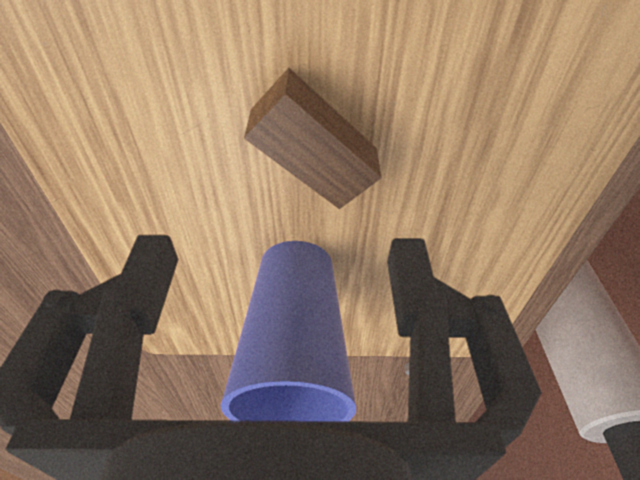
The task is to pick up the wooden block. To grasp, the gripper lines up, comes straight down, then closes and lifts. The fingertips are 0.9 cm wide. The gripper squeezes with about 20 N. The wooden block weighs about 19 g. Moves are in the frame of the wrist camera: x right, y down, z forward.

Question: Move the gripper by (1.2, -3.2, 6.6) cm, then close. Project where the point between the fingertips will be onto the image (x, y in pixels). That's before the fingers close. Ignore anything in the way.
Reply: (321, 178)

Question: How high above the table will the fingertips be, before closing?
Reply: 0.7 cm

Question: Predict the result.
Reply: It slips out as the fingers close.

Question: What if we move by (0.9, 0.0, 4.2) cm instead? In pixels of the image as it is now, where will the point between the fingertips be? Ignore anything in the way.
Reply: (313, 246)

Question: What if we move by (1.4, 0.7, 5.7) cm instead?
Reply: (325, 261)
